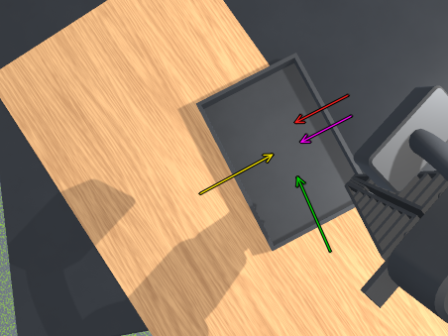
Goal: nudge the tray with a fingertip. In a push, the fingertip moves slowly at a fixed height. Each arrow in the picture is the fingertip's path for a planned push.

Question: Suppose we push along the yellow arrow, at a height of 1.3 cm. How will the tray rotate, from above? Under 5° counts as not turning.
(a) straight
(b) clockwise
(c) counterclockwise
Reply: a
